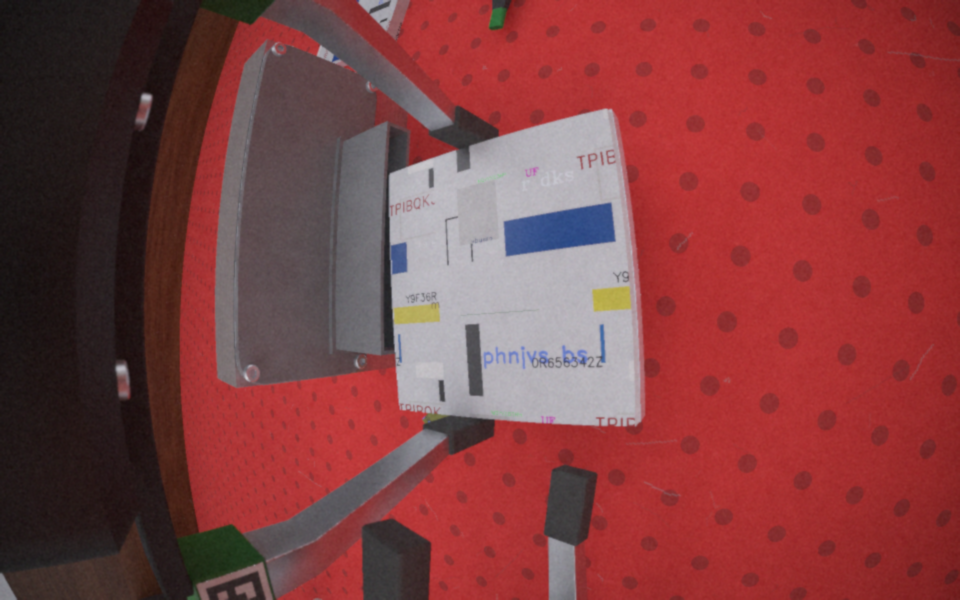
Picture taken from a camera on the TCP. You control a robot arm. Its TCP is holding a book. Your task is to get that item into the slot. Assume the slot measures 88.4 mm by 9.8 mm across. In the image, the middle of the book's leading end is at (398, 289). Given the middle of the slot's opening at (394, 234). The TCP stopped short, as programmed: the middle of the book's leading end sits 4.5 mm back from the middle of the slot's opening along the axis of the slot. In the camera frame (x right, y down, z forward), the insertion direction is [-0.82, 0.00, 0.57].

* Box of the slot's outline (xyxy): [384, 125, 407, 350]
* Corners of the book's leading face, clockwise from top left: (389, 176), (402, 180), (412, 403), (399, 407)
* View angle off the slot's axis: 43°
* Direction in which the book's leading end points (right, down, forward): [-0.85, 0.07, 0.52]
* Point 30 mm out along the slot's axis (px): (453, 224)
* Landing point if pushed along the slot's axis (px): (390, 289)
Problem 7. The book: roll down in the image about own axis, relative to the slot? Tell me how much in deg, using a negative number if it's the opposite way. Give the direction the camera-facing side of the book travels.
0
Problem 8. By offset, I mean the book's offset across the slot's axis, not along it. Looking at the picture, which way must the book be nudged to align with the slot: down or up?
Up
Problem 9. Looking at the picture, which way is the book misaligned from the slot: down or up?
Down
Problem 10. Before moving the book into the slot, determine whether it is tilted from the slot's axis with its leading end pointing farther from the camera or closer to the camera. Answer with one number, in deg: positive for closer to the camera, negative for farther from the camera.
4
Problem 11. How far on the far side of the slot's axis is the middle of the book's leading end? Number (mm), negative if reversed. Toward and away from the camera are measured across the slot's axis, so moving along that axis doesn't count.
-5
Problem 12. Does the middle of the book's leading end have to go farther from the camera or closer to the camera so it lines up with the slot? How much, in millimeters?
5 mm farther
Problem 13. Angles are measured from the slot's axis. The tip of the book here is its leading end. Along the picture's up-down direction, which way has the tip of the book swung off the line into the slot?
Downward
